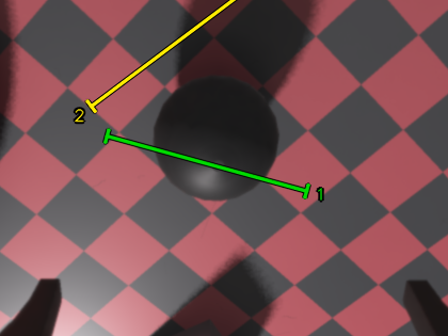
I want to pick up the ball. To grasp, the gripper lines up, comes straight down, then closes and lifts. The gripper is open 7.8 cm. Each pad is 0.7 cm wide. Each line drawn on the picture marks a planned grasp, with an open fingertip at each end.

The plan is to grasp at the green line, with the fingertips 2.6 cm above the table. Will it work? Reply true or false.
true
